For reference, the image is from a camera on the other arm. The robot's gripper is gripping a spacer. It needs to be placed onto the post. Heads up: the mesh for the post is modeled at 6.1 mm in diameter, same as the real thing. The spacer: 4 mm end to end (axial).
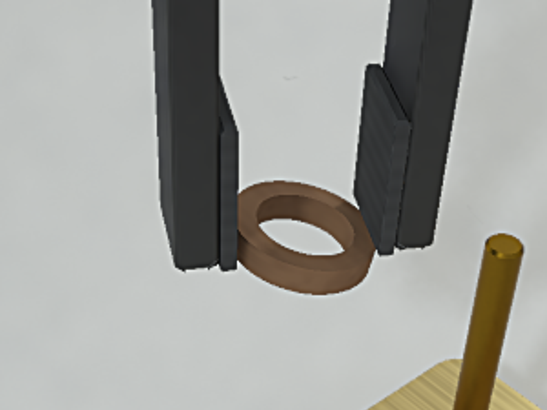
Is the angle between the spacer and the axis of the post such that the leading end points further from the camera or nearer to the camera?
nearer
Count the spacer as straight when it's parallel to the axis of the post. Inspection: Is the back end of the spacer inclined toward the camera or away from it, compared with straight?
The back end is inclined 4° away from the camera.
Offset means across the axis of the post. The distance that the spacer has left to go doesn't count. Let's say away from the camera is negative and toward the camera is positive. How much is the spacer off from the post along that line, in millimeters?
+15 mm
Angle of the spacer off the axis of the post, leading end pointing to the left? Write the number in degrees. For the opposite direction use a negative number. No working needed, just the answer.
11
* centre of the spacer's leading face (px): (298, 249)
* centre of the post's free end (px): (505, 243)
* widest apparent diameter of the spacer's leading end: 148 px
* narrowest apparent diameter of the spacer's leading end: 83 px
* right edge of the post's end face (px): (521, 245)
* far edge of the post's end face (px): (505, 233)
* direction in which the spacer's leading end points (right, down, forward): [-0.33, 0.74, 0.59]
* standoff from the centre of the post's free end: 6 mm
